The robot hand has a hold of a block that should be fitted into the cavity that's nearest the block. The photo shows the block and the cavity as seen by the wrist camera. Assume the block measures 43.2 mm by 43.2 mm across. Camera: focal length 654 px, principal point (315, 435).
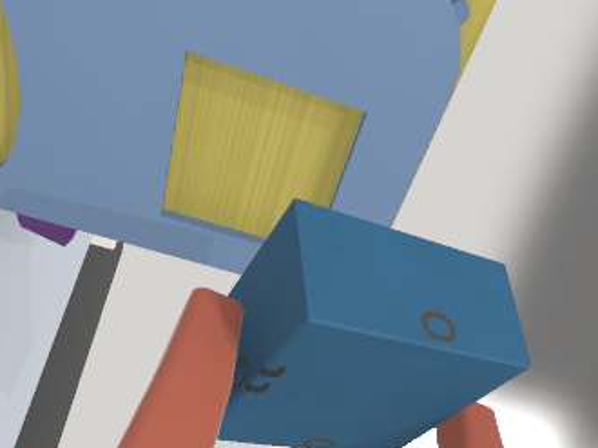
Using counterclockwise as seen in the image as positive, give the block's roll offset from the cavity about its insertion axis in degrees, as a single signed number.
-10.5
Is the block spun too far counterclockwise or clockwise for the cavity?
Clockwise
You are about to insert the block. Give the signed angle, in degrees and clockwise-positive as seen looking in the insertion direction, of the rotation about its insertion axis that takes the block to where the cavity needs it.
-10.5°
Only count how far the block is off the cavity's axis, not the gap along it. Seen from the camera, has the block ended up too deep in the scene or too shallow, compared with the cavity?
Too shallow
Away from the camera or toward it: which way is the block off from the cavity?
toward
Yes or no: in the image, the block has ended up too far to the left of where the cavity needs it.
No
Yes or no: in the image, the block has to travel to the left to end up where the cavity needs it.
Yes
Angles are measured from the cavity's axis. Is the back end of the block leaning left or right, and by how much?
Right, 8.9°
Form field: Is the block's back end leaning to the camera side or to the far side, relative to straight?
The back end leans 17.0° to the far side.
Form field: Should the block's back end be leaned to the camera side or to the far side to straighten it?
The back end should be leaned 17.0° to the camera side.
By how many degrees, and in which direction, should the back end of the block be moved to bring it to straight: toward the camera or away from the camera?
17.0°, toward the camera
